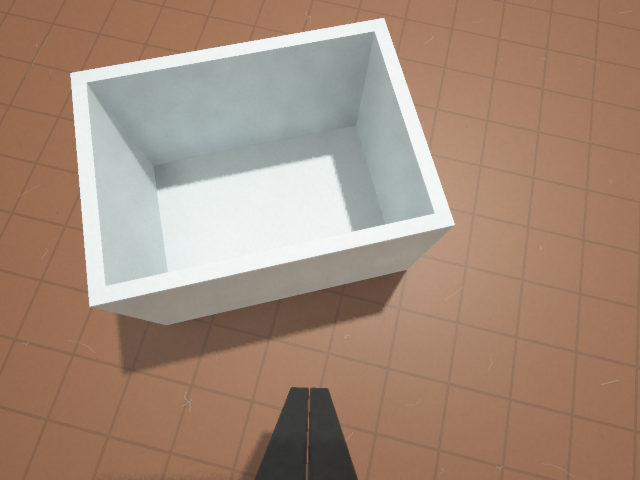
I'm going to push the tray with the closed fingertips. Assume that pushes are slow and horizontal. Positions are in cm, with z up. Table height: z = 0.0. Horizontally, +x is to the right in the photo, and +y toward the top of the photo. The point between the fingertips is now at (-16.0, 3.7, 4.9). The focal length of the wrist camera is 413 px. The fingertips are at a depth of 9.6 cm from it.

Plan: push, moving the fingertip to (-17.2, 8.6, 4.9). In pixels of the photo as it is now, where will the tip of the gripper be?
(267, 203)

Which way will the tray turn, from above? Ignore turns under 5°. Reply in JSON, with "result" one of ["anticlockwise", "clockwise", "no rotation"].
{"result": "no rotation"}
